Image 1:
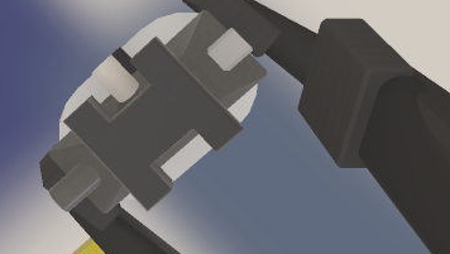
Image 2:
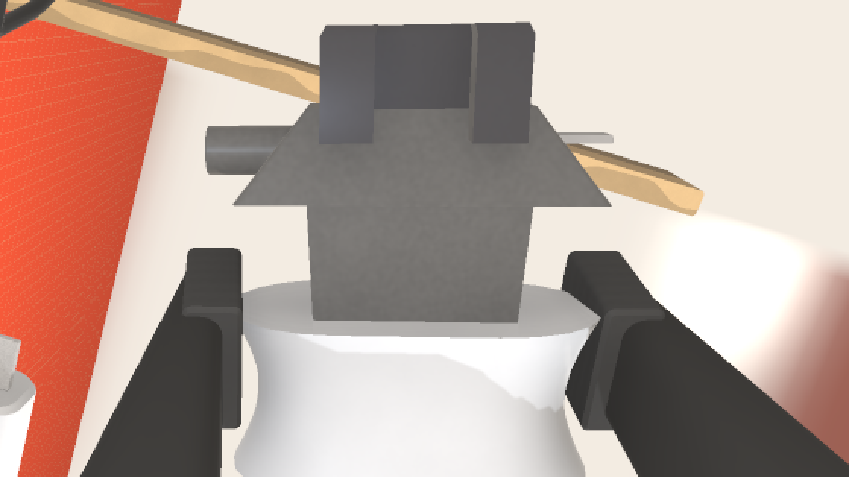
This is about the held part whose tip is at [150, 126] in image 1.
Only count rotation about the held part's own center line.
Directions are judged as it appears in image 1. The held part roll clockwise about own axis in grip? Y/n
yes
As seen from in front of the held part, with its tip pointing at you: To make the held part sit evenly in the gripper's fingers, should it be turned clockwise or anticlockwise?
anticlockwise
